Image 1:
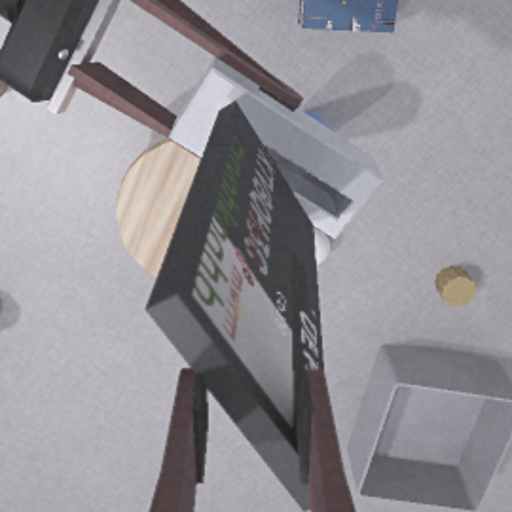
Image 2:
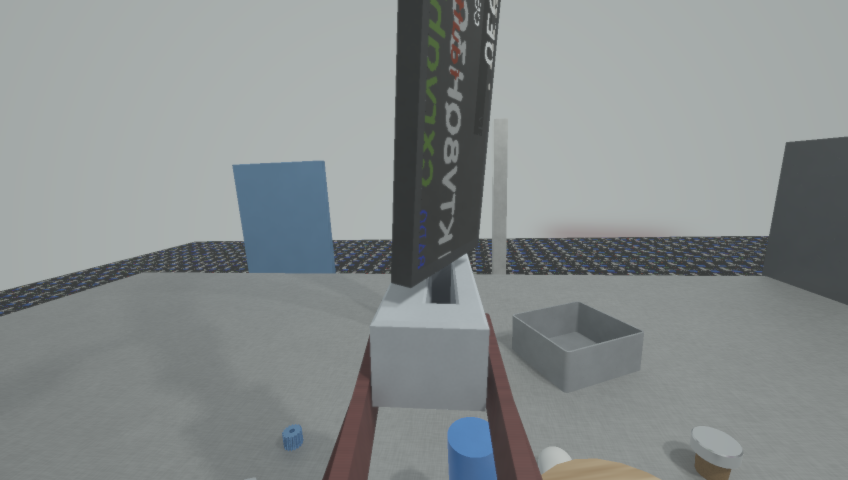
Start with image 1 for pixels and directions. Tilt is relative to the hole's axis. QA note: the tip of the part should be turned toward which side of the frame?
Left
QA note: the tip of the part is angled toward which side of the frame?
Right
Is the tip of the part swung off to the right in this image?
Yes.
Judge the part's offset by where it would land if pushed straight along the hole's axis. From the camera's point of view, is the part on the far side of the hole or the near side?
The near side
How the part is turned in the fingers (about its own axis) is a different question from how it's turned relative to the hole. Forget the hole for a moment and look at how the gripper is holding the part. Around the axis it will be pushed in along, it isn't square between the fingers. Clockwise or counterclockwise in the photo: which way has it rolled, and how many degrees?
counterclockwise, 31 degrees
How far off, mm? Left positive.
6.2 mm
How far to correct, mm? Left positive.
-6.2 mm
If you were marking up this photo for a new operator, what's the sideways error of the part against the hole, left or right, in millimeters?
Left, 6.2 mm
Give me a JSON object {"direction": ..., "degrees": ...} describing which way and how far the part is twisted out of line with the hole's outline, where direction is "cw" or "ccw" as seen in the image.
{"direction": "cw", "degrees": 25}
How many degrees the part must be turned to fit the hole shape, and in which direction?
25° counterclockwise
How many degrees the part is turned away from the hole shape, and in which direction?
25° clockwise
